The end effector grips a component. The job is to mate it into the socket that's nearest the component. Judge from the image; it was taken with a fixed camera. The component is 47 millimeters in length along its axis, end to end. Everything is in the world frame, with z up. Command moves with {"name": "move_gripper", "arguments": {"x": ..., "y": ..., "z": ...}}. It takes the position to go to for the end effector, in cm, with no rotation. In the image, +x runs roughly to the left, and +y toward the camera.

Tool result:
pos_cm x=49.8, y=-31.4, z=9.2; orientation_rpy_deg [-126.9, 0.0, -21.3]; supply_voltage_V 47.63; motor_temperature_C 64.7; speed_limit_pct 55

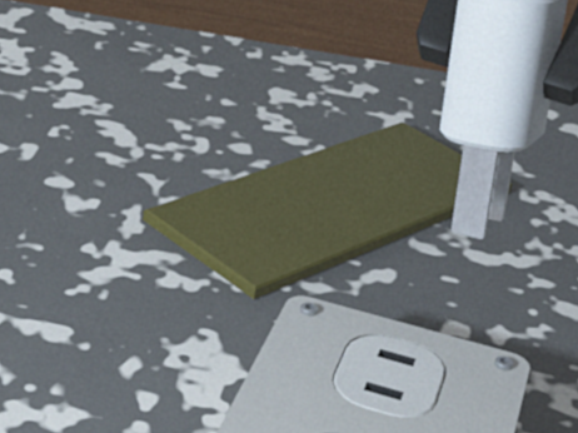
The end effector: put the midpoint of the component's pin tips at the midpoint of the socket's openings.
{"name": "move_gripper", "arguments": {"x": 50.8, "y": -31.4, "z": 5.4}}
